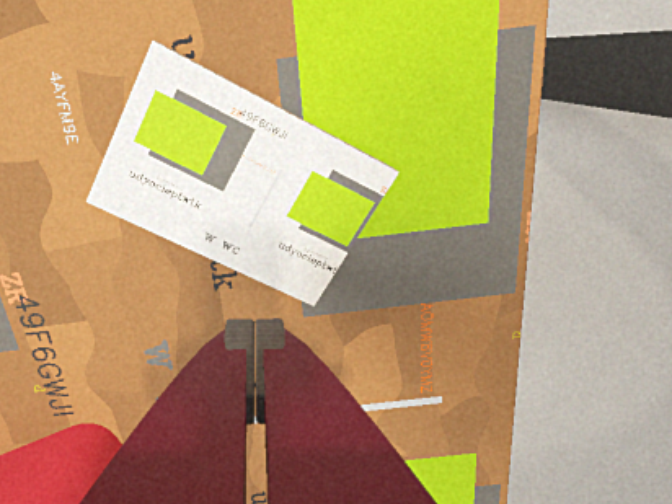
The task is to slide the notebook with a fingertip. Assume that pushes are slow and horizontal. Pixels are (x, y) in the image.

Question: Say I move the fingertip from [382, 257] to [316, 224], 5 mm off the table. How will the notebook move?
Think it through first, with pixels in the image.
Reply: In the image, it goes mostly left.
The center of mass is at [241, 184].
The push's line passes through the center of mass.
Pushing left, through the center of mass, slides it with almost no turn.
Answer: It slides along with almost no turn.
